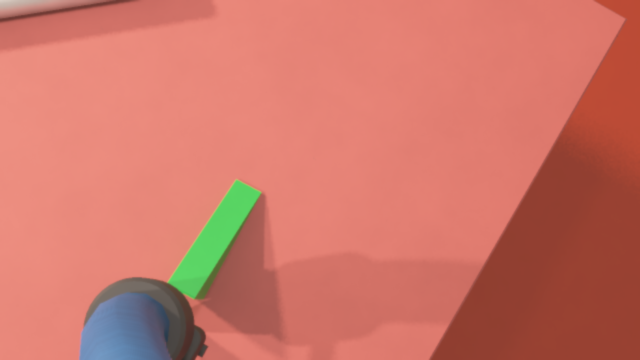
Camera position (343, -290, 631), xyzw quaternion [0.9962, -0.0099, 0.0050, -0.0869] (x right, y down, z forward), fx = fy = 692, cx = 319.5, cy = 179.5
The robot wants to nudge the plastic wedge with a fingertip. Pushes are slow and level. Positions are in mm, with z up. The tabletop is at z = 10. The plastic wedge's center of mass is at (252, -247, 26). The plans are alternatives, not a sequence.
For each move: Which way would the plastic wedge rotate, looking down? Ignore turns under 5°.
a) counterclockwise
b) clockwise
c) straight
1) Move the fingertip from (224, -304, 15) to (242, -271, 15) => c
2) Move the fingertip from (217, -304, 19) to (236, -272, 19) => c
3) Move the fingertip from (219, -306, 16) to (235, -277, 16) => c
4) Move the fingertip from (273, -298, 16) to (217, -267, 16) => b
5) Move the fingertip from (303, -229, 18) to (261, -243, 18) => a
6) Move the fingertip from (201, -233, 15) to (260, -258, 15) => a
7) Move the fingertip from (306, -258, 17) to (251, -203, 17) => a
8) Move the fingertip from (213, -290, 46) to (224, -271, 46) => c
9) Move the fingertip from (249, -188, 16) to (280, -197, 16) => b
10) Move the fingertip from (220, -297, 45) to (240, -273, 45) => c
